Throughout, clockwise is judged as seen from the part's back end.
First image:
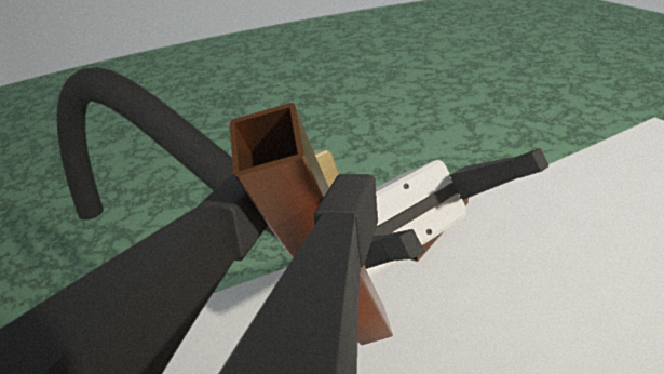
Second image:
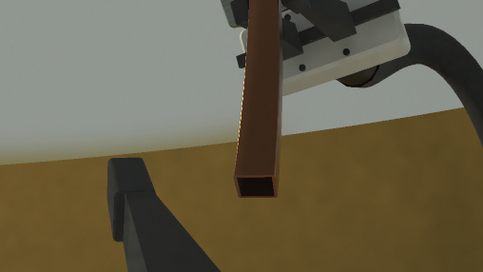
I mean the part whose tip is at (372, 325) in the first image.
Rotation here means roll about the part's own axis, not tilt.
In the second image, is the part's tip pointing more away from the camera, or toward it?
Toward

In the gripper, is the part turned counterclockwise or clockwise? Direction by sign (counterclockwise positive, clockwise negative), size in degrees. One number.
20
